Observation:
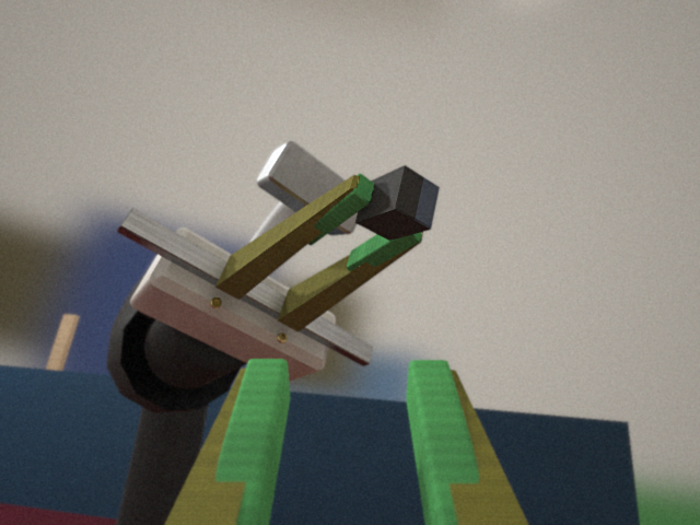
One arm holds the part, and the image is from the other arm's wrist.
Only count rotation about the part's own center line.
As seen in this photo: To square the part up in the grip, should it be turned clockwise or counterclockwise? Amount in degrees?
Clockwise, 9°
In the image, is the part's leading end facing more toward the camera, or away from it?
Toward
